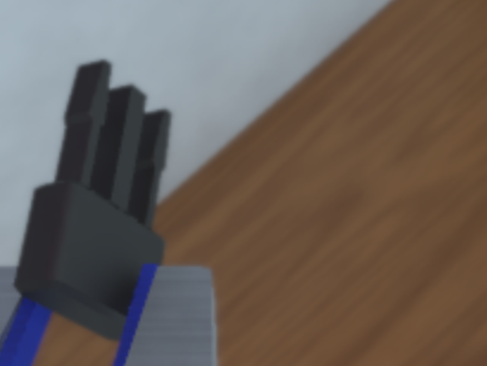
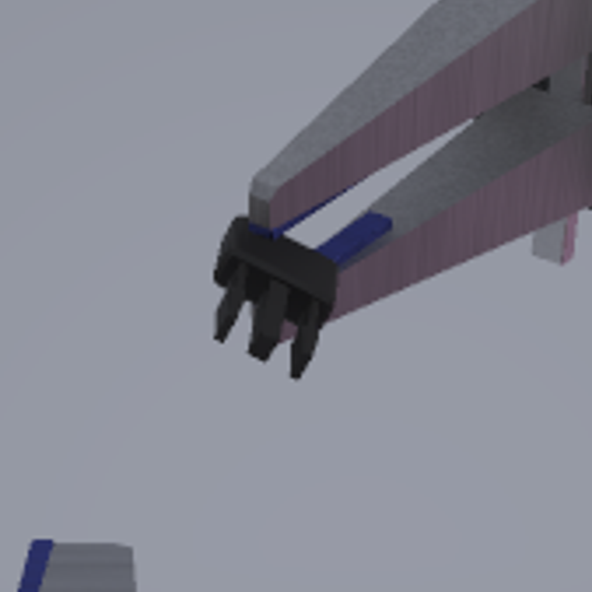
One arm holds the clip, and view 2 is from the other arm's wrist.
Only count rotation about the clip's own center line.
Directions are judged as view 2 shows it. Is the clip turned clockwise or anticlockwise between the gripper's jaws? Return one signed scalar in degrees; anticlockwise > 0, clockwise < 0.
-27

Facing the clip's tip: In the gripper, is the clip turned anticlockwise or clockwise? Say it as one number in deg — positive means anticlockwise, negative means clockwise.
-27

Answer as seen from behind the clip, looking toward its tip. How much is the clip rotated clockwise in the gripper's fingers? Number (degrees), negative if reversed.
-27

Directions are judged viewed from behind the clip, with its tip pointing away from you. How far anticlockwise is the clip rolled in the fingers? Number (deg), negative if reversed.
+27
